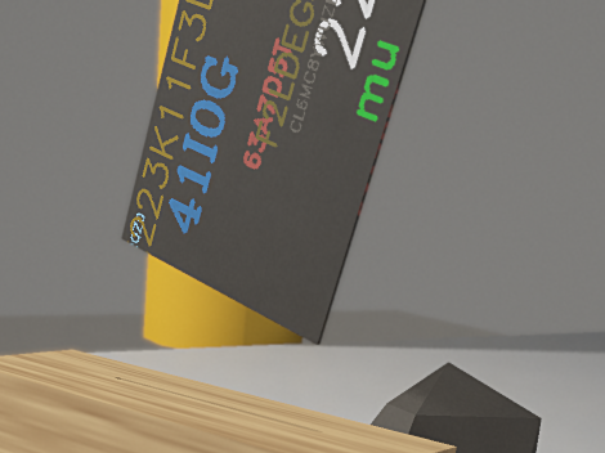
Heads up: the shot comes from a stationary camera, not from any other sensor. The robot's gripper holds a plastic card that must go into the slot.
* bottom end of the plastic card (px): [214, 289]
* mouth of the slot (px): [212, 403]
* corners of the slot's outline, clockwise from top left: [118, 379], [123, 378], [319, 430], [314, 431]
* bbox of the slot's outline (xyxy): [118, 378, 319, 431]
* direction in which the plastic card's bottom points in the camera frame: [-0.30, 0.90, 0.31]
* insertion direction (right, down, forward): [-0.10, 0.98, 0.19]
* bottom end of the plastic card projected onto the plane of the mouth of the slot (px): [206, 402]

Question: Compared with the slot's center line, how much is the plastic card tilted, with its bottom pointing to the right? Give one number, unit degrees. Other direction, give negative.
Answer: -11

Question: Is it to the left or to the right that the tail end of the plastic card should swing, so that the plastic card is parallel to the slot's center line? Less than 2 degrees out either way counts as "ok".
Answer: left

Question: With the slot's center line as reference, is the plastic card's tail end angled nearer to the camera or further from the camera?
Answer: nearer
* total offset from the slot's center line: 1 mm
